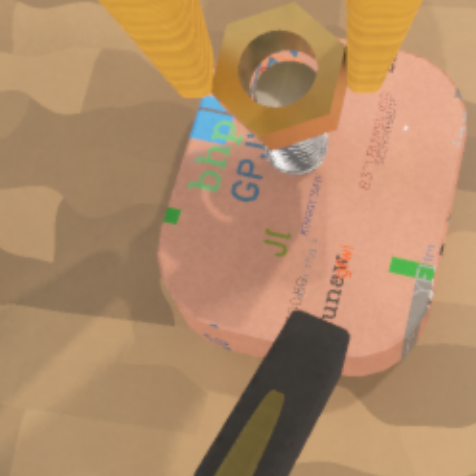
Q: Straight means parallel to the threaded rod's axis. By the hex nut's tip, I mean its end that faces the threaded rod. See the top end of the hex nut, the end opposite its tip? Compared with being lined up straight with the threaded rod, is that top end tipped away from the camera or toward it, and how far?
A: Toward the camera, 8 degrees.

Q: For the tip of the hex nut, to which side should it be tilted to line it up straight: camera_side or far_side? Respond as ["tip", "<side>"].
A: ["tip", "camera_side"]

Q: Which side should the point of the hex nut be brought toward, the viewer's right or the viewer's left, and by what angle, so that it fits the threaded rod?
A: The viewer's left, 7°

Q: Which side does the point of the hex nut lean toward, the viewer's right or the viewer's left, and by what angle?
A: The viewer's right, 7°

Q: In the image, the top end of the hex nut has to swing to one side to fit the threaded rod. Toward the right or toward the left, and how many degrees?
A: Toward the right, 7°
